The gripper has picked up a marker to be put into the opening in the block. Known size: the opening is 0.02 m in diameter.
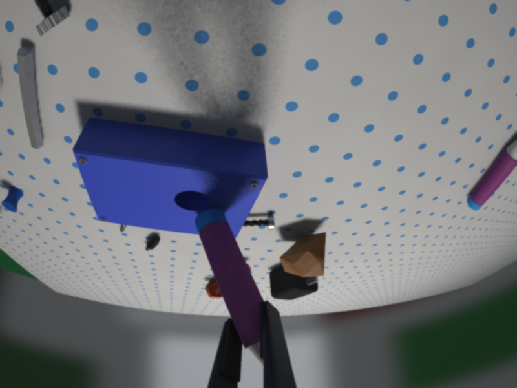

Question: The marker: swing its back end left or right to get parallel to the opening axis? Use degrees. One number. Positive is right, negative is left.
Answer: -20
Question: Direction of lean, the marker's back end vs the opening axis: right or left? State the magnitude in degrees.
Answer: Right, 20°
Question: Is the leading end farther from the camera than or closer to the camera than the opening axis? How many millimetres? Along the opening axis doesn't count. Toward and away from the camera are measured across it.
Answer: Farther, 10 mm
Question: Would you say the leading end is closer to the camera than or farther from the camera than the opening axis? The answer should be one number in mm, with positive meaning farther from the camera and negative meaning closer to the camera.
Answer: 10
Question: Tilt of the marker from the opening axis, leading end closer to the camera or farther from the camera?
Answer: Farther
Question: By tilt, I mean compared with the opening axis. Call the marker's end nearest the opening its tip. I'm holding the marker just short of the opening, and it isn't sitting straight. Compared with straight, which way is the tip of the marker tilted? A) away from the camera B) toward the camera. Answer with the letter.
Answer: A
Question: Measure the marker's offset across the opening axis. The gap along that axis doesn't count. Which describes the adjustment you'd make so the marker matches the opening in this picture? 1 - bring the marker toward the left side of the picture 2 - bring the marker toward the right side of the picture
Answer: 1
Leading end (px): x=208, y=216
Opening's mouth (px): x=192, y=201
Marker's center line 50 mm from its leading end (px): x=242, y=296
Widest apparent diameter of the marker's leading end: 27 px
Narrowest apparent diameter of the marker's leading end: 14 px
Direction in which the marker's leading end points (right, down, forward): [-0.41, -0.72, 0.56]
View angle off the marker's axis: 59°
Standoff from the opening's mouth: 3 mm
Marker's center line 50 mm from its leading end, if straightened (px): x=206, y=303
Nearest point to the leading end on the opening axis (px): x=191, y=205
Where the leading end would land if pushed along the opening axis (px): x=209, y=212
